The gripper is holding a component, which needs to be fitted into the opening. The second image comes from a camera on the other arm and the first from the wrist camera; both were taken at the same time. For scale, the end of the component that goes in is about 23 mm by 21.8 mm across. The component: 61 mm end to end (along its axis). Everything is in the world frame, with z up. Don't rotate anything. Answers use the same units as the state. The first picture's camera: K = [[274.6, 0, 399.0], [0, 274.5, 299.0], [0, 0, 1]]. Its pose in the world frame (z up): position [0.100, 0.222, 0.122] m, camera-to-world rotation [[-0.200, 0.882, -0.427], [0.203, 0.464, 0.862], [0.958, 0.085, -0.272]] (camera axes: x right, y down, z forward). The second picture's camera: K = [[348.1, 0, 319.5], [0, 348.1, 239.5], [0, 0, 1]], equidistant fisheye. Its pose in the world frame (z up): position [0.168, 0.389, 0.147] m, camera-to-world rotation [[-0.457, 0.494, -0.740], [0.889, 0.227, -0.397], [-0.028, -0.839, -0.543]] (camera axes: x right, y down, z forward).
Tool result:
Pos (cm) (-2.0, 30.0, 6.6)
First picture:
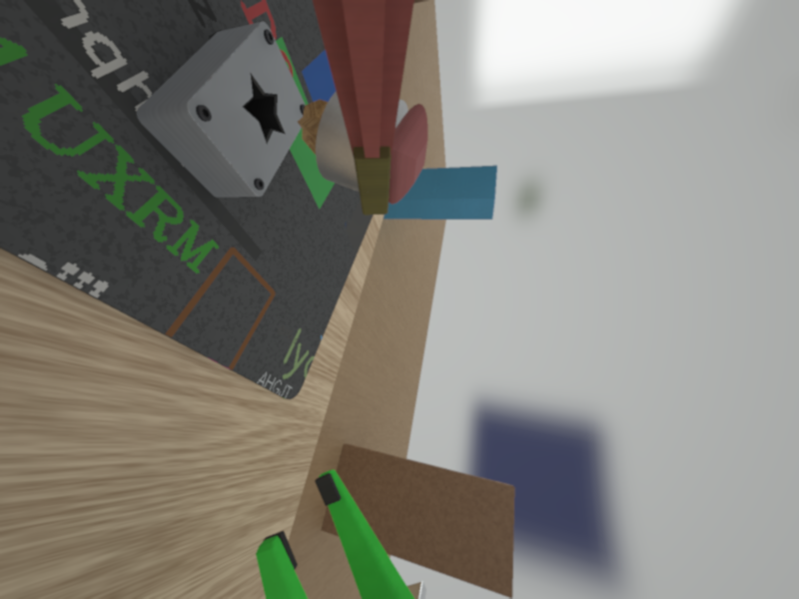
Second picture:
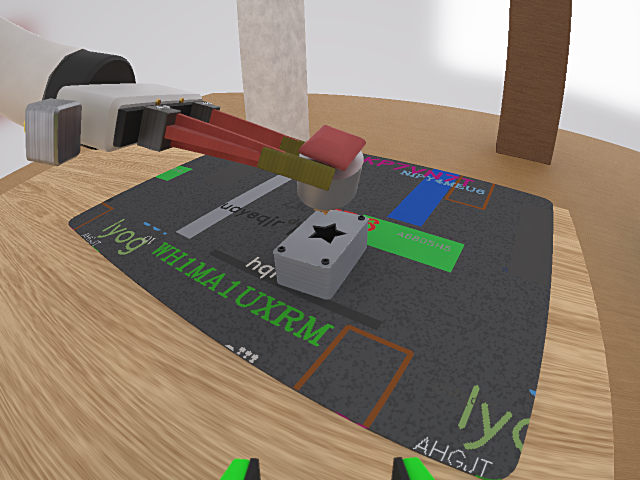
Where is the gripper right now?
(-2.0, 30.0, 6.6)
